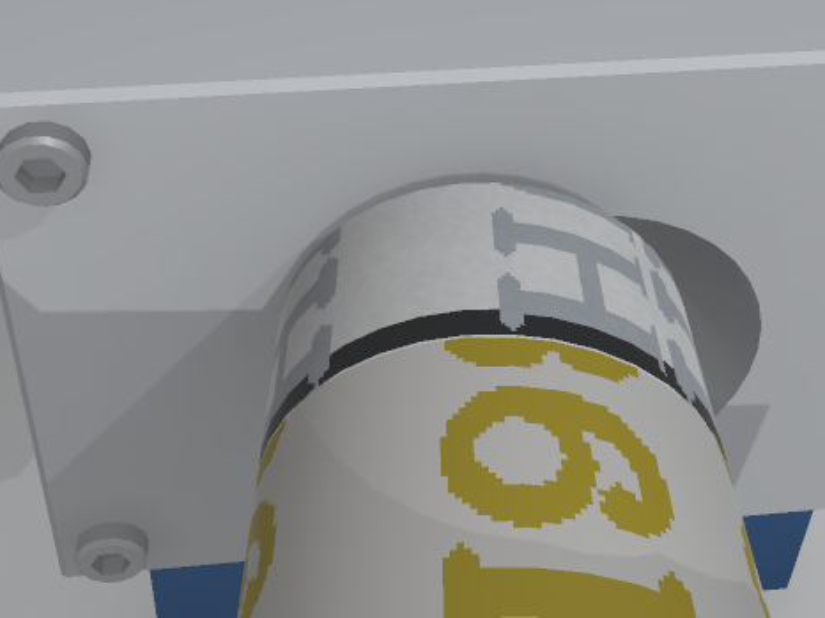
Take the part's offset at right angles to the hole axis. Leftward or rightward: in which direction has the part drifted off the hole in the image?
Leftward
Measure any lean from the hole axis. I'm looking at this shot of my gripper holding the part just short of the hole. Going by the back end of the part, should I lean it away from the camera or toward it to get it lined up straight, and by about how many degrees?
Away from the camera, 5.6°
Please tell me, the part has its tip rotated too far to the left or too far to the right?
Too far to the right.
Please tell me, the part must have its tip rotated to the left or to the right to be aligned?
To the left.
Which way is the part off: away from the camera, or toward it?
toward
